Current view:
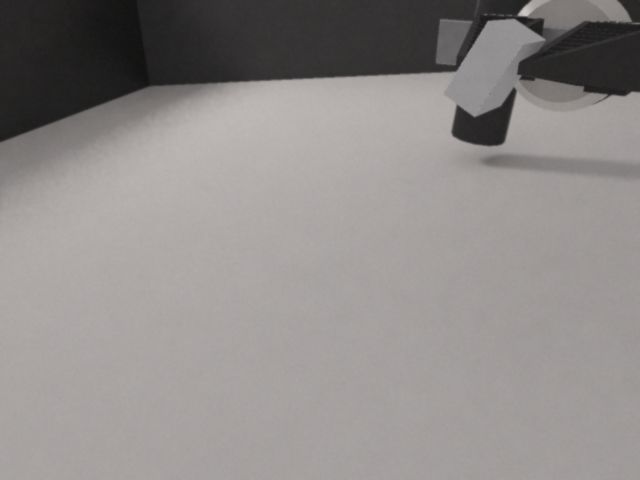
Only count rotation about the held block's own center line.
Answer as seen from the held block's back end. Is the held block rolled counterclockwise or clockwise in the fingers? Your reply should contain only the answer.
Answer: Counterclockwise
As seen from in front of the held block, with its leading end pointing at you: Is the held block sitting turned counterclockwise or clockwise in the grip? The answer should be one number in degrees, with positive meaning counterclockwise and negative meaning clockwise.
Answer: -27
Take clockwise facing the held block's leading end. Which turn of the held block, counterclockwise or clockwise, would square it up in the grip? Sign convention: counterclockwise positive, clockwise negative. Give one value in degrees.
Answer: +27
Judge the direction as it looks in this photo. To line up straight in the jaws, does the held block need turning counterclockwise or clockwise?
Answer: Counterclockwise
